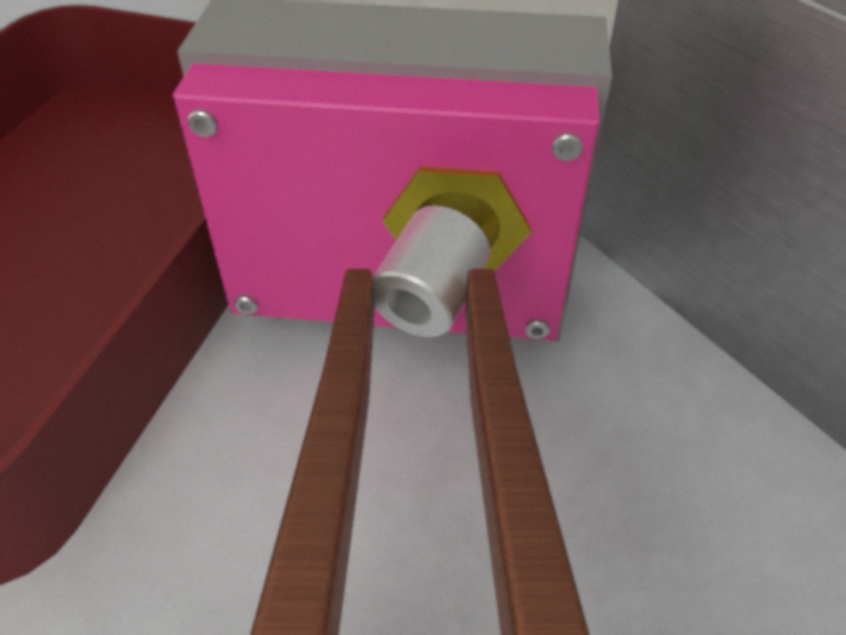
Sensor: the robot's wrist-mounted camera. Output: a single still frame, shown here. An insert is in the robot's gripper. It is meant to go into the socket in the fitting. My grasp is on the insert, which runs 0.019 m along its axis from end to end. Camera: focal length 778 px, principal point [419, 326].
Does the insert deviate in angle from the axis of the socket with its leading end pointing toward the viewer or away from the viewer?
Toward
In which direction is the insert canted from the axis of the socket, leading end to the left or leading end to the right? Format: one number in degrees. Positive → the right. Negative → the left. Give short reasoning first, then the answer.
Leading end at [449, 239]
10 mm back along its center line: [428, 273]
If it were straight, that would be at [444, 273]
The difference has a component of 15.8 px to the left
At about 5.09 px/mm, that's 15.8 / 5.09 = 3.1 mm
Its rear end leans asin(3.1 / 10) = 18° that way, so its leading end points to the right
Final answer: +18
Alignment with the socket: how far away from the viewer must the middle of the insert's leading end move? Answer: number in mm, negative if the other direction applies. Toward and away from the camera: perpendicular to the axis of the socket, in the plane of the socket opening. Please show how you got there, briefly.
Leading end at [449, 239], socket at [456, 227]
Gap along the axis ≈ 13.2 mm
Pushed straight in, it lands at [454, 199]
Its miss has a component of 27.5 px toward the viewer
Scale that way ≈ 3.57 px/mm
Offset = 27.5 / 3.57 = 7.7 mm
Final answer: +7.7
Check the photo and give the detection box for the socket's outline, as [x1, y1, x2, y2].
[413, 192, 500, 259]
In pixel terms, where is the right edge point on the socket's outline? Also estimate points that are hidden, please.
[499, 232]
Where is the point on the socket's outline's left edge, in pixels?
[412, 221]
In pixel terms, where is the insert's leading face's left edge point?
[409, 224]
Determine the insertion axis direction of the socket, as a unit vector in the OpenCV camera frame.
[0.12, -0.73, 0.67]
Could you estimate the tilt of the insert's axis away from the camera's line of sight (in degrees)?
51 degrees
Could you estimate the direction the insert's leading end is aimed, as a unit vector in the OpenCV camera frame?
[0.42, -0.73, 0.54]
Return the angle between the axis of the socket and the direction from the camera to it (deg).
40 degrees
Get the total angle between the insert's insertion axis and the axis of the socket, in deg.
19 degrees
